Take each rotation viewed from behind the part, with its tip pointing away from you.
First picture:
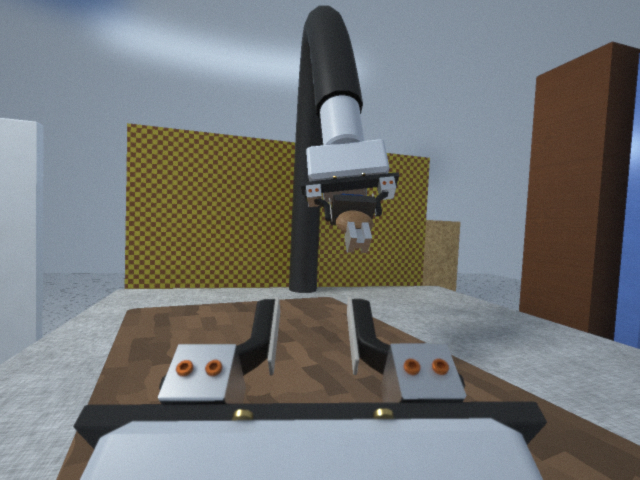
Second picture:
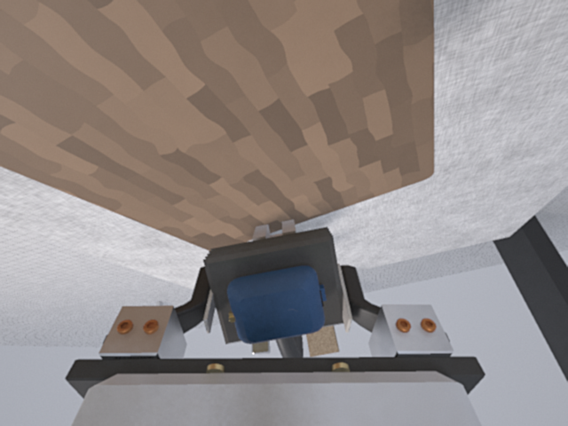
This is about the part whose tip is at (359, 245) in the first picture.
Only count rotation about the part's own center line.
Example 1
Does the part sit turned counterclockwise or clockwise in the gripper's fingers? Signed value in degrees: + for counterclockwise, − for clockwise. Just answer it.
11
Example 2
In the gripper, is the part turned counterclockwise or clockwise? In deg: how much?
11° counterclockwise
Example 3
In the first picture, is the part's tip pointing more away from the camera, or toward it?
Toward
